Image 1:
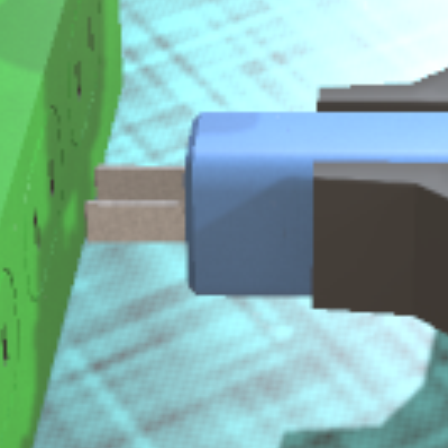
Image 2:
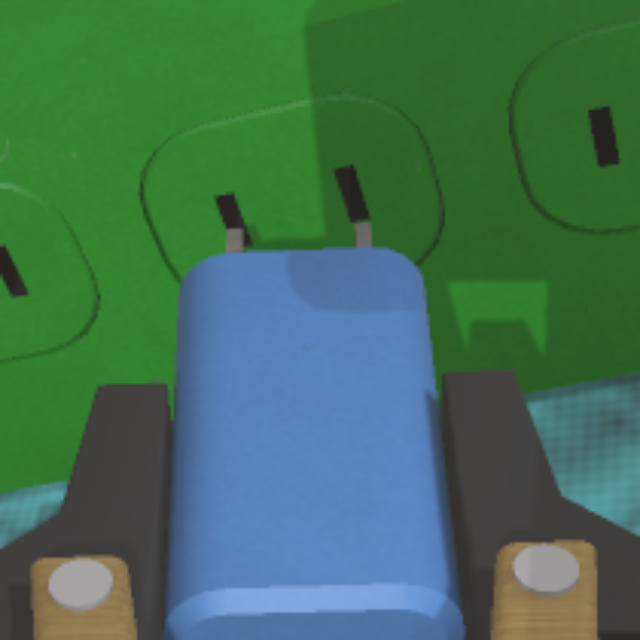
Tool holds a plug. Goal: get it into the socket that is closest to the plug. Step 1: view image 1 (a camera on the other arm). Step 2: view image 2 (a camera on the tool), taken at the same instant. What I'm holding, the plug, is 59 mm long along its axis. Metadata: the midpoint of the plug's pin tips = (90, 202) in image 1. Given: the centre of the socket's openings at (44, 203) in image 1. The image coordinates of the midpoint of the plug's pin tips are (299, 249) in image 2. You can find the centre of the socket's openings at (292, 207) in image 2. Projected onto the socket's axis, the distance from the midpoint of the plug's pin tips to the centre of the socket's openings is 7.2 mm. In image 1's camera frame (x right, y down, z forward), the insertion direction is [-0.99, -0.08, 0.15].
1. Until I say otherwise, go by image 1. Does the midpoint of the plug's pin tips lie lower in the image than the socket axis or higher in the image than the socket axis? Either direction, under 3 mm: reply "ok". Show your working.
Tip at (90, 202), socket at (44, 203)
Gap along the axis ≈ 7.2 mm
Pushed straight in, it lands at (45, 199)
Its miss has a component of 3.8 px up in the image
Scale that way ≈ 6.47 px/mm
Offset = 3.8 / 6.47 = 0.6 mm
Final answer: ok
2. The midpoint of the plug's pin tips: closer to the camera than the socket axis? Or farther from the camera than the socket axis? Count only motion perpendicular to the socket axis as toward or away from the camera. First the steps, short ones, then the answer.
Image 1: tip at (90, 202), socket at (44, 203)
Image 2: tip at (299, 249), socket at (292, 207)
Let g be the gap along the axis, d the offset away from image 1's camera, and s the offset downward in image 1
s ≈ -0.6 mm
In image 1 it looks 7.2 mm out along the axis: 0.98 g + 0.18 d = 7.2
In image 2 it looks 0.9 mm across the axis (right is positive): 0.93 d - 0.38 s = 0.9
Solving: g = 7.2 mm, d = 0.7 mm
Final answer: Farther
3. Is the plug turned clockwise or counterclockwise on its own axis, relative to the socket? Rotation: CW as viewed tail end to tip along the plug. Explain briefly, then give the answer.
Across its tip, its midline runs from (89, 184) to (91, 221)
Matched to the socket, that would run from (88, 187) to (92, 218)
So it's rolled about 15° clockwise
Final answer: Clockwise
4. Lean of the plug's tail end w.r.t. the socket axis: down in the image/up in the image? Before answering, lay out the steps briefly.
Tip at (90, 202)
30 mm back along its center line: (283, 204)
If it were straight, that would be at (283, 216)
The difference has a component of 11.8 px up in the image
At about 6.57 px/mm, that's 11.8 / 6.57 = 1.8 mm
Its tail end leans asin(1.8 / 30) = 3° that way, so its tip points down in the image
Final answer: Up
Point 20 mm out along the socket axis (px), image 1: (171, 212)
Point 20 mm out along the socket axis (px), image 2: (286, 335)
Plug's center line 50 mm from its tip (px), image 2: (312, 618)
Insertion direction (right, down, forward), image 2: [0.06, -0.74, 0.67]
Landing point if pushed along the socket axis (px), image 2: (300, 206)
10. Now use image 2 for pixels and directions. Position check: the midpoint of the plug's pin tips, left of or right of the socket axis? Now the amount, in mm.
Right, 0.9 mm
